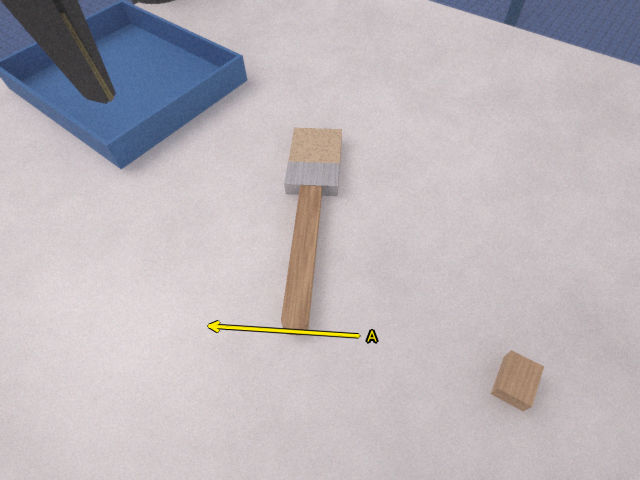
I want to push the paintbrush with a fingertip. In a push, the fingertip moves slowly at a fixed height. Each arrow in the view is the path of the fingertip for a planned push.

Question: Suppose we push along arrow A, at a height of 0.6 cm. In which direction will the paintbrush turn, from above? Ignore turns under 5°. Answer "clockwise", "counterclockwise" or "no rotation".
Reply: clockwise
